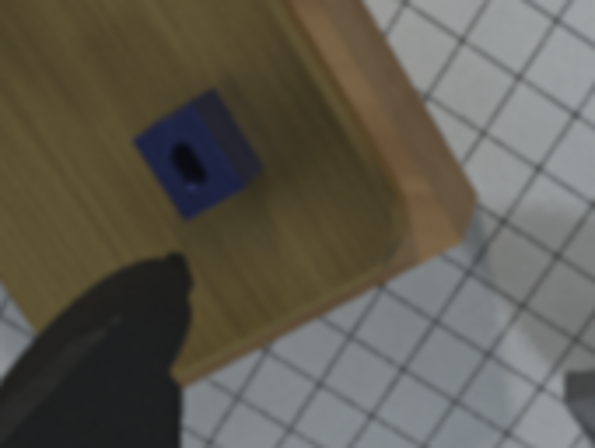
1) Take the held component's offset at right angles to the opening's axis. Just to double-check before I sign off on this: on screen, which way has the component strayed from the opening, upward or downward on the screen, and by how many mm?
Downward, 9.4 mm

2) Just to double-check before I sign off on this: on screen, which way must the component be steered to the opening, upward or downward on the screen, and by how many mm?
Upward, 9.4 mm

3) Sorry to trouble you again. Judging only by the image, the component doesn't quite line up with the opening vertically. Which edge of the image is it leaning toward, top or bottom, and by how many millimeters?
Bottom, 9.4 mm

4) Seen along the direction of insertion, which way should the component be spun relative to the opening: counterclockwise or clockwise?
It should be spun counterclockwise.
